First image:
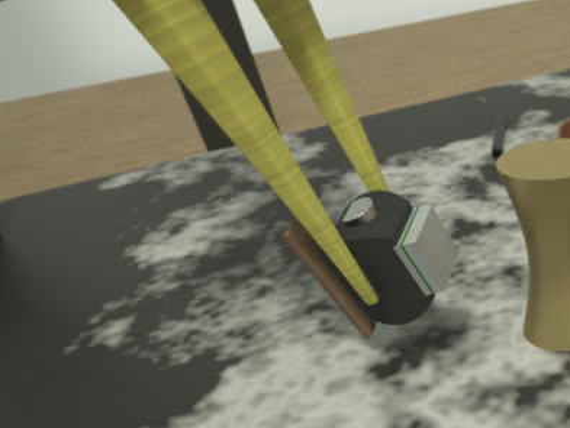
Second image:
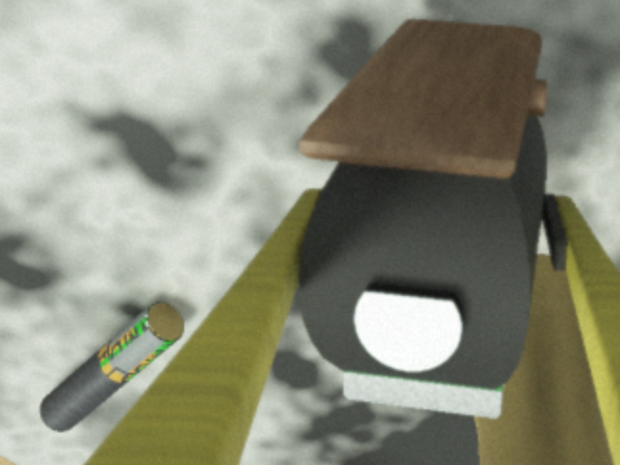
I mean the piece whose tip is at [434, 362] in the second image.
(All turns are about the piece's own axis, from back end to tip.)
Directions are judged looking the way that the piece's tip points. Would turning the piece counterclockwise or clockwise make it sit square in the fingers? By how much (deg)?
Counterclockwise, 9°
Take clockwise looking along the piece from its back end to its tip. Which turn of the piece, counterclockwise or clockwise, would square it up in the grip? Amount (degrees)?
Counterclockwise, 9°
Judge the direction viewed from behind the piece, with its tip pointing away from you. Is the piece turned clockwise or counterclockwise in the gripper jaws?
Clockwise
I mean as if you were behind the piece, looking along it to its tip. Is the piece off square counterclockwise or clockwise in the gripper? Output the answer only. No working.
Clockwise
